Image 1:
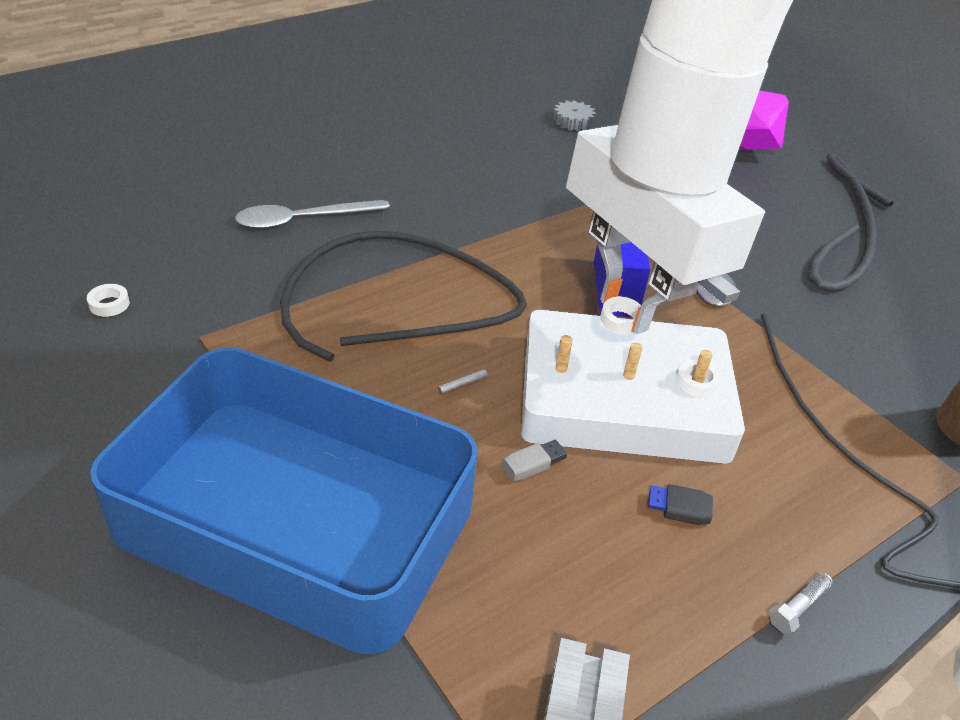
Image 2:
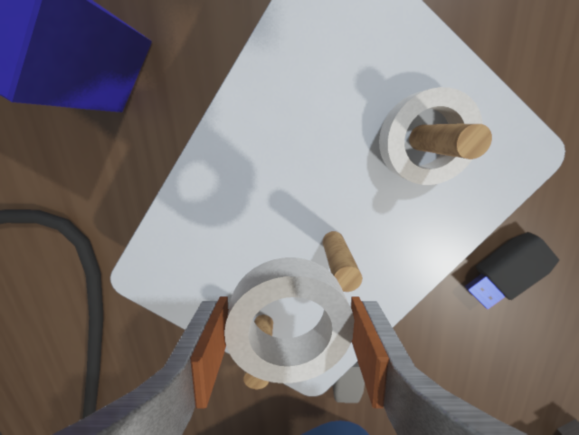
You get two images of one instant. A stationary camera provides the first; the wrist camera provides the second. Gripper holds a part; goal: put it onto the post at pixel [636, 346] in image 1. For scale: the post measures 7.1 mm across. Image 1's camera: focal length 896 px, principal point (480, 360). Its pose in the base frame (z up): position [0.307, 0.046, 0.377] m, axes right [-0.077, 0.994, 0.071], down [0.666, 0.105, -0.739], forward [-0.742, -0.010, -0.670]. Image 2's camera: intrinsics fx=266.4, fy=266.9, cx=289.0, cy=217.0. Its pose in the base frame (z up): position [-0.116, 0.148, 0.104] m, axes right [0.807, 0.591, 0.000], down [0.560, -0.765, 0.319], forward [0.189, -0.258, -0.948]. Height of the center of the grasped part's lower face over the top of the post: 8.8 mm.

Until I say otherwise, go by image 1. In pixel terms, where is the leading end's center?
(621, 320)

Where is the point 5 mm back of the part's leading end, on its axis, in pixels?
(623, 314)

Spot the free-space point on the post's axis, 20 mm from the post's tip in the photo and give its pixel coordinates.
(643, 319)

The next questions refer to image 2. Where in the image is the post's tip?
(348, 279)

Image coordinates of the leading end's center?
(287, 308)

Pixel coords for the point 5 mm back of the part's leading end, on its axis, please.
(289, 324)

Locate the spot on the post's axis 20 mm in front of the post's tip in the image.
(372, 342)

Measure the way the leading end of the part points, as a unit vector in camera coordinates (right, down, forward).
[-0.08, -0.31, 0.95]

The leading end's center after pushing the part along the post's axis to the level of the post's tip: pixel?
(288, 285)

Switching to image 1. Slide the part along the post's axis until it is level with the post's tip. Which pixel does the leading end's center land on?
(618, 332)

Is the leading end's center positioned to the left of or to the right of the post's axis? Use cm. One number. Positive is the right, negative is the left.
-1.18

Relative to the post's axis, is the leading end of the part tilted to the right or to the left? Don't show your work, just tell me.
Left

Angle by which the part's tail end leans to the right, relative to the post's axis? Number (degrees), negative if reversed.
+4

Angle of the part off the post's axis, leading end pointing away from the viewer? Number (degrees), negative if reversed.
+3

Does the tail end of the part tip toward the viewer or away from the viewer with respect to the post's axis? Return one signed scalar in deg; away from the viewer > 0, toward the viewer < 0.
-3

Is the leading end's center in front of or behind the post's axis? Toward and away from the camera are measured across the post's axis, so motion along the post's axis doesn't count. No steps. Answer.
Behind

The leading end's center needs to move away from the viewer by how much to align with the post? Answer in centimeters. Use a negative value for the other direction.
-0.87

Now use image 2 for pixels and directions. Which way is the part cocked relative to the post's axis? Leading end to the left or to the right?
Left
